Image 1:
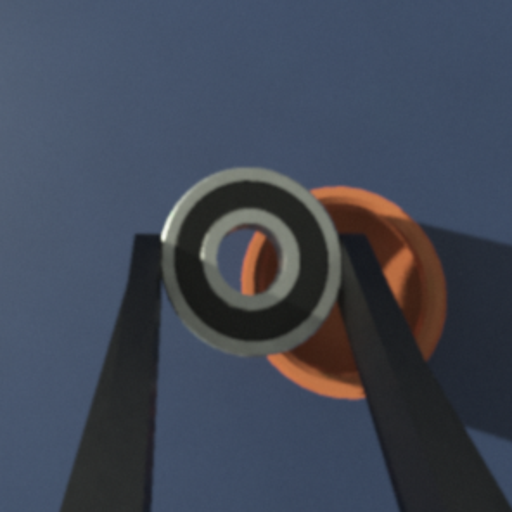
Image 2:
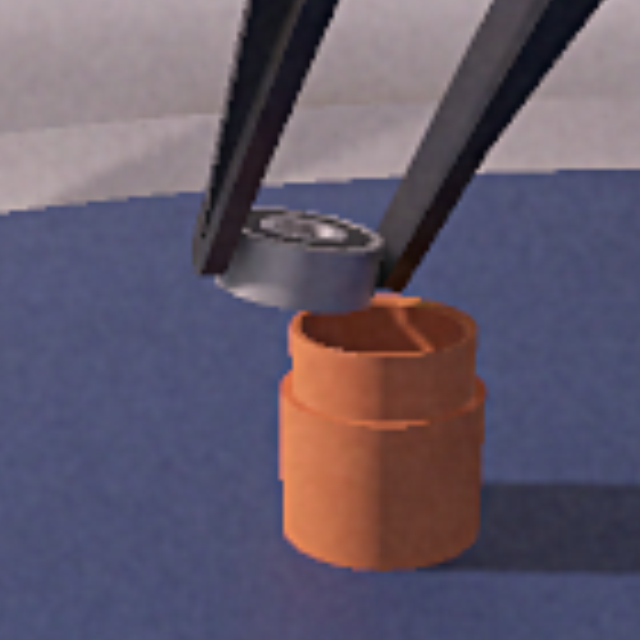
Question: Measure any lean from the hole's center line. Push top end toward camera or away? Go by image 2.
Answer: toward
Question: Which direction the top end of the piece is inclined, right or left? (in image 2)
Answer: It is inclined to the right.
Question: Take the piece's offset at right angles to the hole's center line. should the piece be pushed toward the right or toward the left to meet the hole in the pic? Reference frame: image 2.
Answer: toward the right
